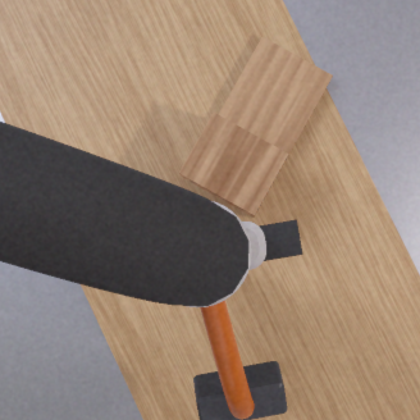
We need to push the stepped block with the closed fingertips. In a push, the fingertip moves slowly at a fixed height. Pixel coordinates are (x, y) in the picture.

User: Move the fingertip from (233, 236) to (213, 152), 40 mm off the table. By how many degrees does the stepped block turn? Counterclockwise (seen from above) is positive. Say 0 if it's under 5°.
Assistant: -14

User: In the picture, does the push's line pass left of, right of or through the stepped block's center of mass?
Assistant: Left of it

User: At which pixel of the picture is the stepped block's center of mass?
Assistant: (243, 150)

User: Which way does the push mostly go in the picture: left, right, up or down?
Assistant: up
